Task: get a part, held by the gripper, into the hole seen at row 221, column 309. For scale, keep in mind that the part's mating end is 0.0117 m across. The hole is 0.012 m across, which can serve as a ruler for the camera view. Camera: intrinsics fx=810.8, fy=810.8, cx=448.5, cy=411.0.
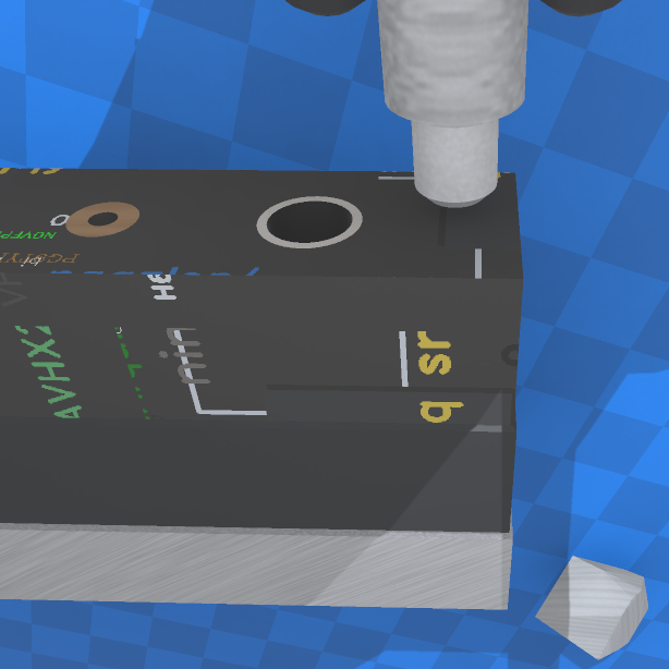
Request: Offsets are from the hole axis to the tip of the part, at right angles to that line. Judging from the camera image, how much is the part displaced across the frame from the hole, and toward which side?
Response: 20.9 mm toward the right
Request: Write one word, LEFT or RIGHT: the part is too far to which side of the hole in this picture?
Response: RIGHT
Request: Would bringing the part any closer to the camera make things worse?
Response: No
